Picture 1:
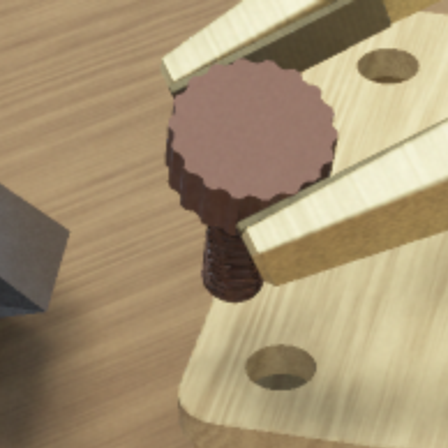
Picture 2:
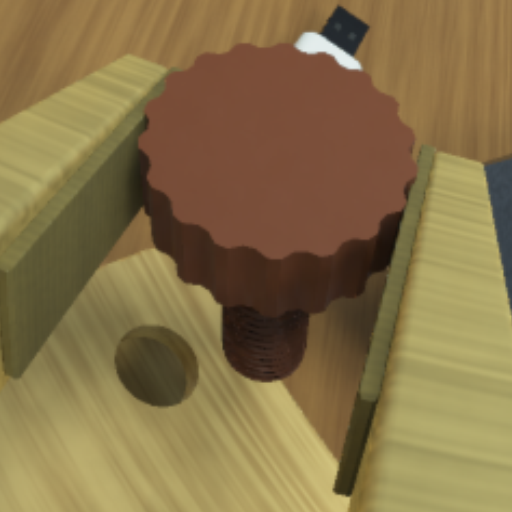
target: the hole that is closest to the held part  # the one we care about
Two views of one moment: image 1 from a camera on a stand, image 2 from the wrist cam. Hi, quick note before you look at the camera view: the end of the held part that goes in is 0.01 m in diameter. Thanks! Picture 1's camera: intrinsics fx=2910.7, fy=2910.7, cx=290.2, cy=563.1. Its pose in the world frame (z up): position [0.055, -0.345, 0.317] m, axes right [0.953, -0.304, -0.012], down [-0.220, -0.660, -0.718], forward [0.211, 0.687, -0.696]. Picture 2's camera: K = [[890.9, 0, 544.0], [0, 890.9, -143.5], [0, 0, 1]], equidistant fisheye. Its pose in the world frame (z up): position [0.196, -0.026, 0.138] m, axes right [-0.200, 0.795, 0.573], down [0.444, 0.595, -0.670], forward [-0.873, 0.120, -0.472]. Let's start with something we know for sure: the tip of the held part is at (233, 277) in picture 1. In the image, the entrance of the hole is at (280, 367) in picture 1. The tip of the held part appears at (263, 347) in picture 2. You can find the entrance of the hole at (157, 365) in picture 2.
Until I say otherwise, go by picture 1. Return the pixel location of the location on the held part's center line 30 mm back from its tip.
(248, 166)
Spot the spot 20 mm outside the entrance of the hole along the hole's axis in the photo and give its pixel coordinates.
(278, 264)
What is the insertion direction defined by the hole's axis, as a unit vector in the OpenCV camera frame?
[0.01, 0.72, 0.70]
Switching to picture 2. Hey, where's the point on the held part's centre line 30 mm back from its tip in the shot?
(273, 204)
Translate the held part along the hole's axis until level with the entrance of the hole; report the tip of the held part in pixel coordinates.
(230, 372)
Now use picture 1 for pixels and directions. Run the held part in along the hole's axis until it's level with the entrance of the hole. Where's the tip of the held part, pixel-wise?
(235, 340)
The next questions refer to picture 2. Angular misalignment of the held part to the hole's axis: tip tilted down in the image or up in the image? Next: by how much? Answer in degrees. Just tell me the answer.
down, 5.1°
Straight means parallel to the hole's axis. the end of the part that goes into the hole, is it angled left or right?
right
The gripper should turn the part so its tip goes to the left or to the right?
So the tip goes to the left.
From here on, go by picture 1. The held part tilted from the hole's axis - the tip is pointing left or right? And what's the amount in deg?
left, 5.4°
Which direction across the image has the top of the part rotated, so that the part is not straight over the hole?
Right
